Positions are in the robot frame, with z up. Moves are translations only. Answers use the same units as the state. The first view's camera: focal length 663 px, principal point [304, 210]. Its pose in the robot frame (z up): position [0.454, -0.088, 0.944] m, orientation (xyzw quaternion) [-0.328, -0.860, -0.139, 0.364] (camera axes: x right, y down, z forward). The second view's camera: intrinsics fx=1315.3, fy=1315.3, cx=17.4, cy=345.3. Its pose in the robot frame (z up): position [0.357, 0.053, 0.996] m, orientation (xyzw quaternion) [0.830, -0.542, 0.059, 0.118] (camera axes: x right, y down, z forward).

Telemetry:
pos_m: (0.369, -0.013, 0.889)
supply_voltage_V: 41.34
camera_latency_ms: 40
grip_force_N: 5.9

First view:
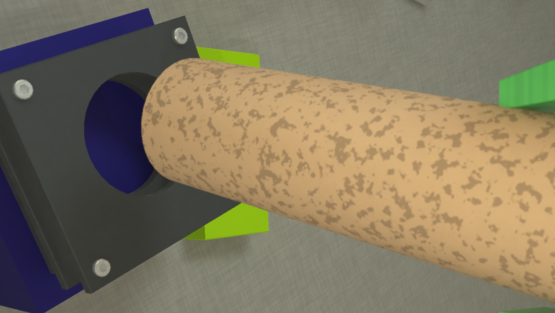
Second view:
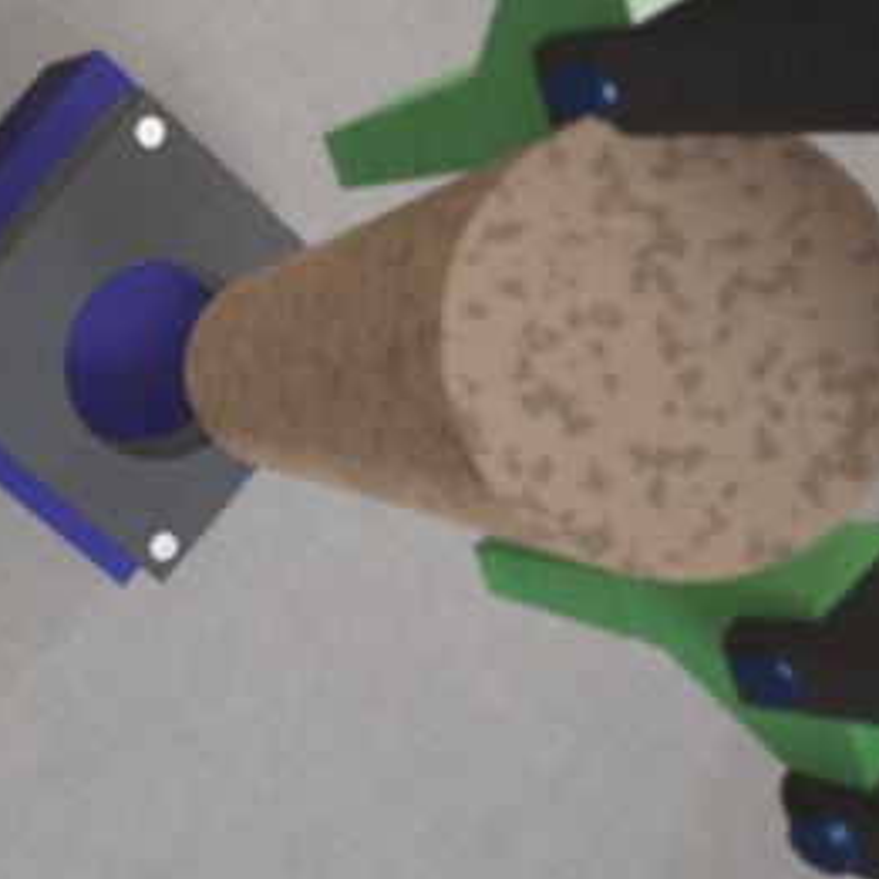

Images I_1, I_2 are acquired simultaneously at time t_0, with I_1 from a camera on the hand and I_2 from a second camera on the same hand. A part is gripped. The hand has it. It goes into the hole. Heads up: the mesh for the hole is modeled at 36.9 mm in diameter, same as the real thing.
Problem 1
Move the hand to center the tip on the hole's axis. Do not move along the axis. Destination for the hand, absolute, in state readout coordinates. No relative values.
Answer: (0.363, -0.008, 0.889)

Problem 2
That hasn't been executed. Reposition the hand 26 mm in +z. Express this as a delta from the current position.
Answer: (0.000, 0.000, 0.026)

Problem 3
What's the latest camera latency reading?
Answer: 40 ms
